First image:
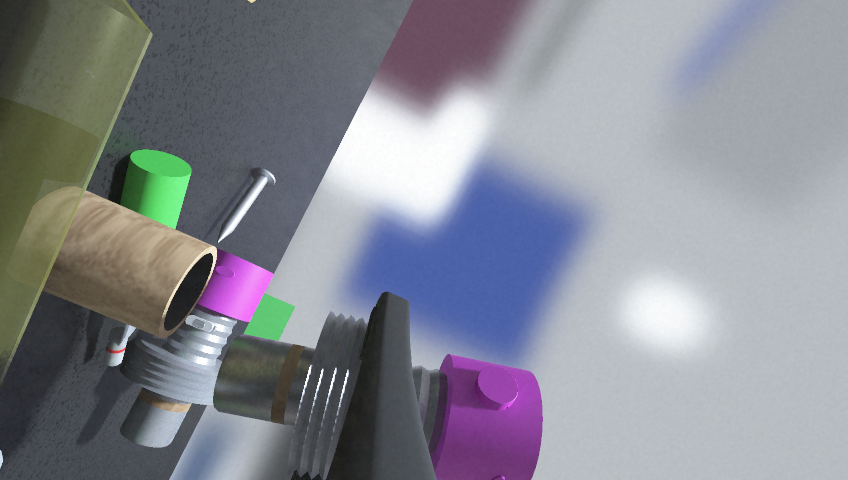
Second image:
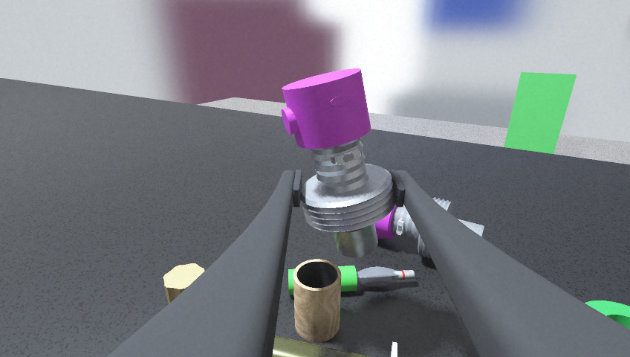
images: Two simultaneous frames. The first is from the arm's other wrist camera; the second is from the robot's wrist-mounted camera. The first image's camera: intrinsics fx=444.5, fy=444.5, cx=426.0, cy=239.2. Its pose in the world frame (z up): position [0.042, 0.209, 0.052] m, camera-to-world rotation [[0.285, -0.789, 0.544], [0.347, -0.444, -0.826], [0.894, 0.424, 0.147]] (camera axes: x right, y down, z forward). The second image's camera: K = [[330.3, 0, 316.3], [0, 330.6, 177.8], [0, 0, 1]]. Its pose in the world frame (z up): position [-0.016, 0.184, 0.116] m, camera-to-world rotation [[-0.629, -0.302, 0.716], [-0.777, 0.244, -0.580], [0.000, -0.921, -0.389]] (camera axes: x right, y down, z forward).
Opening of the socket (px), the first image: (190, 291)
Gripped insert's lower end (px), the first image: (229, 371)
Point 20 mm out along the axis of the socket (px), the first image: (284, 330)
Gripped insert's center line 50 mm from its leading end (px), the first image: (452, 415)
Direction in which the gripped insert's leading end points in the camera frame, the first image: [-0.97, -0.22, -0.07]
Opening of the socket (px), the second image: (317, 274)
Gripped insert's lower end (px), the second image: (357, 245)
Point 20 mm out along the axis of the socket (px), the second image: (317, 232)
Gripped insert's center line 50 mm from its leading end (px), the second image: (331, 125)
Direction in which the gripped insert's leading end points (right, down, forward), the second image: [0.23, 0.90, 0.38]
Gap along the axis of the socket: 12.7 mm
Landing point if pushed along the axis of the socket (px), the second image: (356, 271)
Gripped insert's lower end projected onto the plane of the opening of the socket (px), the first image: (172, 348)
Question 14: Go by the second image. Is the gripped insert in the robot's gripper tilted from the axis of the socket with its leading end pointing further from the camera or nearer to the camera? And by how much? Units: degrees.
Further, 1 degree
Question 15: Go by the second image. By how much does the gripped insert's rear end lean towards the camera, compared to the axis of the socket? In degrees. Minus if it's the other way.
1
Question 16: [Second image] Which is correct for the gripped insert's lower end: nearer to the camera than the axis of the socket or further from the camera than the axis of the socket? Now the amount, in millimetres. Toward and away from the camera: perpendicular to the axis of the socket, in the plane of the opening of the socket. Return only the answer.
Further, 3.0 mm
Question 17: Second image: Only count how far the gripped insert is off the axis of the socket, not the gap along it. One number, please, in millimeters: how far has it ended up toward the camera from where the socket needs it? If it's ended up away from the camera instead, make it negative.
-3.0 mm
